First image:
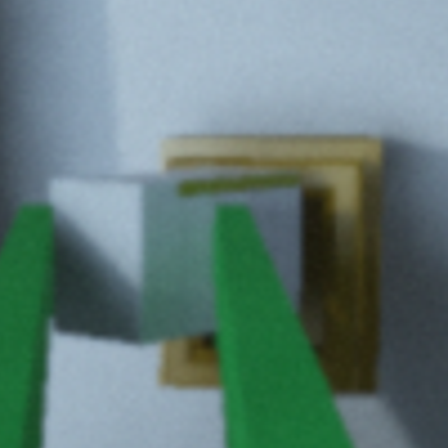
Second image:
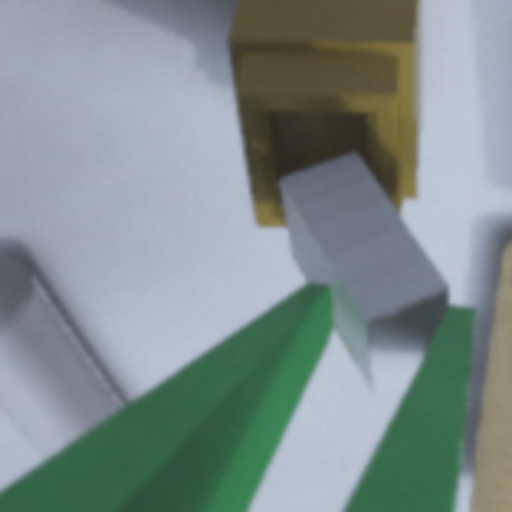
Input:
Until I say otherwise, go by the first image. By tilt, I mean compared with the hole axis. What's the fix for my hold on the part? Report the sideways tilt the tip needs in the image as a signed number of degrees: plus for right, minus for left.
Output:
-29°

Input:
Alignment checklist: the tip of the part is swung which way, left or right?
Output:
right

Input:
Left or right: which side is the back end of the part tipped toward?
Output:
Left

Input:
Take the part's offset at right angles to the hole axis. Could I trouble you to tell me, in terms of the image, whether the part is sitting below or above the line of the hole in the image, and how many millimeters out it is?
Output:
Above, 4 mm
